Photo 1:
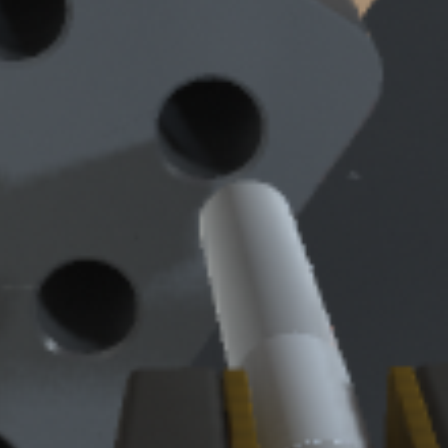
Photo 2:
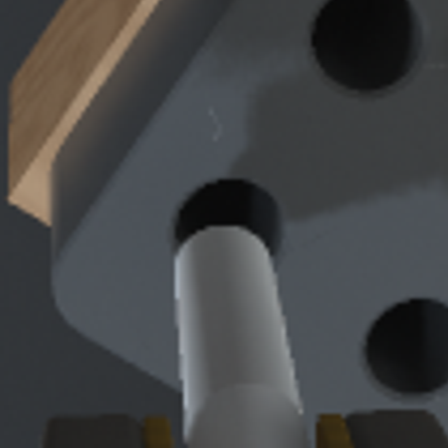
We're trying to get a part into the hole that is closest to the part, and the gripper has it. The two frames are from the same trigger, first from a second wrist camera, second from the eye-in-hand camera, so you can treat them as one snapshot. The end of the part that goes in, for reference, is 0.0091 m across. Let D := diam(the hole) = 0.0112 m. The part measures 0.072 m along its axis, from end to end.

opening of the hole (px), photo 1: (210, 131)
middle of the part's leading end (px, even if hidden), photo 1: (244, 221)
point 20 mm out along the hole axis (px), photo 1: (220, 198)
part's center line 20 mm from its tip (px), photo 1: (268, 305)
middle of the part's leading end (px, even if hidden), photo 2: (222, 267)
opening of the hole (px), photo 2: (230, 232)
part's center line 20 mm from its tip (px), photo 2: (235, 354)
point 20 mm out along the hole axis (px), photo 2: (250, 308)
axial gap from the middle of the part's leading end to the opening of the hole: 17.8 mm
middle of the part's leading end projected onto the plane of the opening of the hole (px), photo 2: (206, 202)
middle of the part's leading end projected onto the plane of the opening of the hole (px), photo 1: (233, 159)
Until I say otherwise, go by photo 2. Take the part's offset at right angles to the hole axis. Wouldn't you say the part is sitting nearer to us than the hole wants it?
Yes
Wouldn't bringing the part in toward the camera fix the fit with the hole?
No
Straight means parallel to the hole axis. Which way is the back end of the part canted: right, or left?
It's canted left.
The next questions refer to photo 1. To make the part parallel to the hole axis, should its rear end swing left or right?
left
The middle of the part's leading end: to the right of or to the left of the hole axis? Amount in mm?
2.0 mm right
